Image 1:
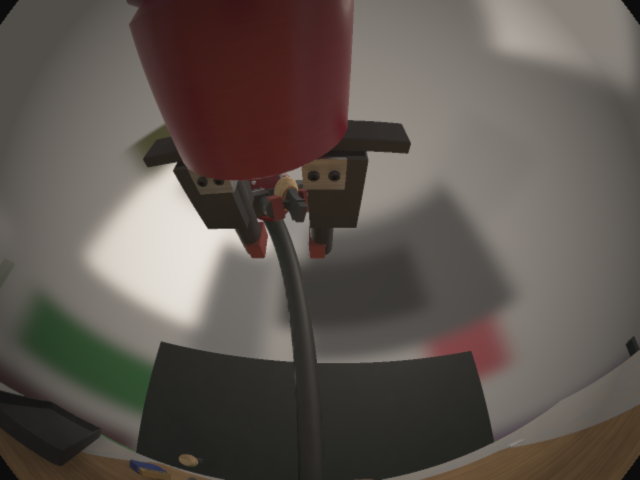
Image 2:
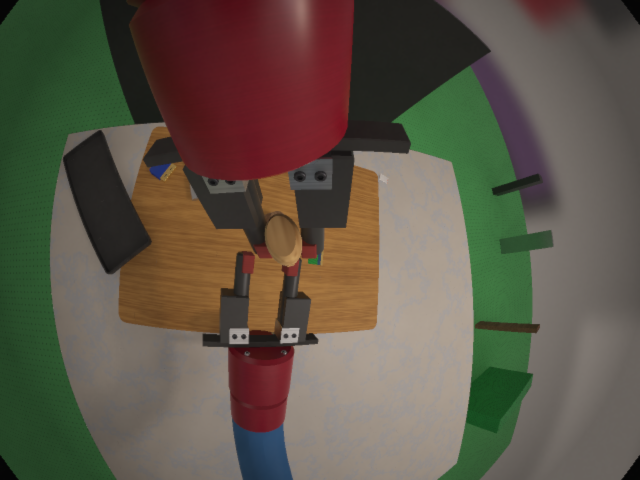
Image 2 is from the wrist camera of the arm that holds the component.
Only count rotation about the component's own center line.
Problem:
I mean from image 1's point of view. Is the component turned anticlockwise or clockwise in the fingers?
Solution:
clockwise

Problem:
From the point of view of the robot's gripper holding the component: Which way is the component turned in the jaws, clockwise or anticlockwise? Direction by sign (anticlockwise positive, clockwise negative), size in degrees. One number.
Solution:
16
